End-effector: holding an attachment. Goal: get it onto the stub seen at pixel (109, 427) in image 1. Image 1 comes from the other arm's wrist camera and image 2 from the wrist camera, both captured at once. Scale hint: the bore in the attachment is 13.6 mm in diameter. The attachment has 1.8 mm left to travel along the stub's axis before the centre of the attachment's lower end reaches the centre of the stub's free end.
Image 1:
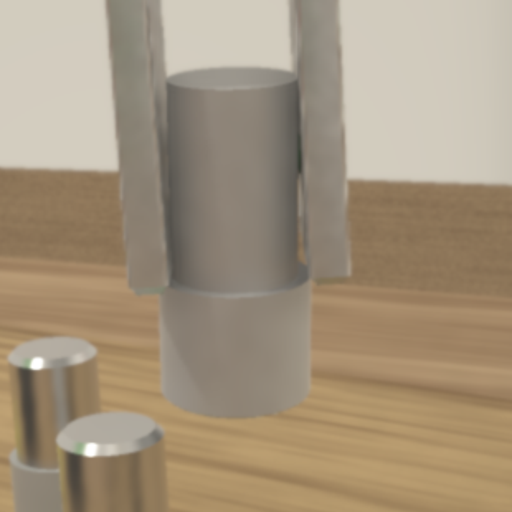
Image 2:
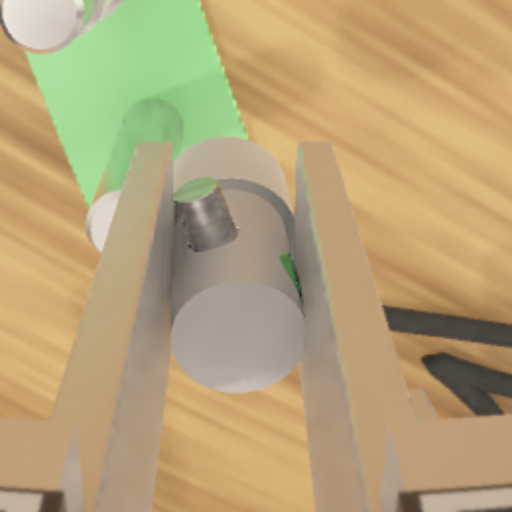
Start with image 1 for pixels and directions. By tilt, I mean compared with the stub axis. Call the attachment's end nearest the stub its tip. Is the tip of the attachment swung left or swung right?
It's swung left.
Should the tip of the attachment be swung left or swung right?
It should be swung right.
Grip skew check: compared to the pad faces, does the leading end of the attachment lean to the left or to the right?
Left
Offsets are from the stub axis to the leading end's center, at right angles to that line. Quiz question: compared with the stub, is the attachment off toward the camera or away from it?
Away from it
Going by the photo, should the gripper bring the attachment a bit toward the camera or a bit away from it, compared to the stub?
A bit toward the camera, 5.8 mm.
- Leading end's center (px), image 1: [235, 389]
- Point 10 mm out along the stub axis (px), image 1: [103, 345]
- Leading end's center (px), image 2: [225, 193]
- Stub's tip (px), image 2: [126, 231]
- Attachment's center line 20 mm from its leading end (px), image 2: [231, 261]
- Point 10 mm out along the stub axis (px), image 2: [119, 259]
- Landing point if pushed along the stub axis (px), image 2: [225, 188]
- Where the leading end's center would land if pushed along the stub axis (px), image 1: [236, 403]
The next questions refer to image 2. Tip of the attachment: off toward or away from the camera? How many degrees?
Toward, 4°
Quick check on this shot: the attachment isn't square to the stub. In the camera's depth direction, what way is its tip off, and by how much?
Toward the camera, 4°
